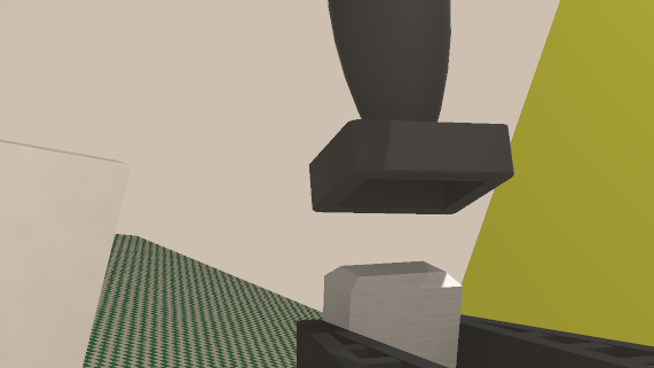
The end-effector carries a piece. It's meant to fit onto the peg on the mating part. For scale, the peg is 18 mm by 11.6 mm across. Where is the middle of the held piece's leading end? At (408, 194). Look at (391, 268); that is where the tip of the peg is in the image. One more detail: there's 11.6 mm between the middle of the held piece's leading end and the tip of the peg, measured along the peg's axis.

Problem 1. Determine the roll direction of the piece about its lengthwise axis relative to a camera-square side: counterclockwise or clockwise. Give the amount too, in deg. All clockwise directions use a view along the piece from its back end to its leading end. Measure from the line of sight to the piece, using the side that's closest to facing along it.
Counterclockwise, 27°
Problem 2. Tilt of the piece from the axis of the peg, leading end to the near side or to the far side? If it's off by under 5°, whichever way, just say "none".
Near side
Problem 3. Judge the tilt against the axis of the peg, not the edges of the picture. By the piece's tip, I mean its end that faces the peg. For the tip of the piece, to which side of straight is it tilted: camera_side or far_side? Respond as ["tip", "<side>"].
["tip", "camera_side"]
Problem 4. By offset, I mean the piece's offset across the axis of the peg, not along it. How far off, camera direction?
1.9 mm too far from the camera.
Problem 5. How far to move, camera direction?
1.9 mm toward the camera.
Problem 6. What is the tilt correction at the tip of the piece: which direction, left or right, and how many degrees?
Left, 8°
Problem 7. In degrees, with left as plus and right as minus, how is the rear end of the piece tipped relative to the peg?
+8°
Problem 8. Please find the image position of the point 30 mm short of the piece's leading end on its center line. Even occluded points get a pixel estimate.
(390, 22)
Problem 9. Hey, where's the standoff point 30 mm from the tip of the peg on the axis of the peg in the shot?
(403, 74)
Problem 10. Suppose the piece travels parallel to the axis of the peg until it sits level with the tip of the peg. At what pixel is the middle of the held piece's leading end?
(403, 266)
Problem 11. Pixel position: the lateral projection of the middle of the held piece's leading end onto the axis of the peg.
(396, 196)
